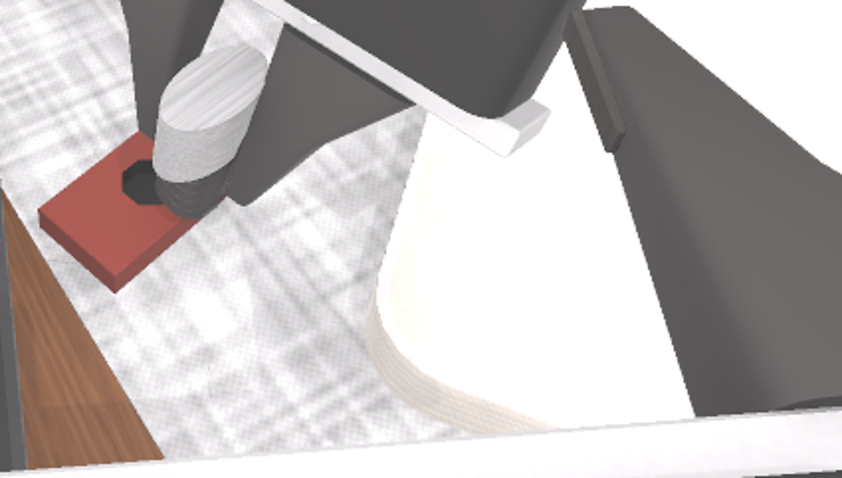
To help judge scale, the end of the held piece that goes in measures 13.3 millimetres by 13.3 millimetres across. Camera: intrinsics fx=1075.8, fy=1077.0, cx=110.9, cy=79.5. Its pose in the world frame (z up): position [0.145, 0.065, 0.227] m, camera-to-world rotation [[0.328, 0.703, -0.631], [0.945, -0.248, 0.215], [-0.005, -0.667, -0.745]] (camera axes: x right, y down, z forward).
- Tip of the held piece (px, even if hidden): (191, 194)
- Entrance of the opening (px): (150, 182)
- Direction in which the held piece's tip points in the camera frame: [-0.03, 0.51, 0.86]
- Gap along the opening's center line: 4.3 mm
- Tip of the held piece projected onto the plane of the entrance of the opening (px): (190, 204)
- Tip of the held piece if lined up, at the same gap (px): (150, 171)

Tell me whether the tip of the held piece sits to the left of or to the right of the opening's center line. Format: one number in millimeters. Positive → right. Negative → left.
+10.3

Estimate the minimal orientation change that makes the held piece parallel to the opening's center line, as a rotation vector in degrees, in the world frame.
[-2, -11, 0]

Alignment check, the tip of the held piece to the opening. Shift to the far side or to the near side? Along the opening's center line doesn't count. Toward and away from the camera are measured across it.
Far side

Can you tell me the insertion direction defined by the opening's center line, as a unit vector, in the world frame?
[0.00, 0.00, -1.00]

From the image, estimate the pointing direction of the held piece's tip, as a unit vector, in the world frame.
[-0.20, 0.03, -0.98]

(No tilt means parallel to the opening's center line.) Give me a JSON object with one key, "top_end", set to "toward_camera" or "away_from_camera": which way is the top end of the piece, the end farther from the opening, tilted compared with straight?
{"top_end": "toward_camera"}

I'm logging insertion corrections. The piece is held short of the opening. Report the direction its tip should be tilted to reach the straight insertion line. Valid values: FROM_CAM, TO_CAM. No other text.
TO_CAM

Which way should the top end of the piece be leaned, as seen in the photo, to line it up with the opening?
Left

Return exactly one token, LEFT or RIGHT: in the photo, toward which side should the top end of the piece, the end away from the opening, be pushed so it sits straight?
LEFT
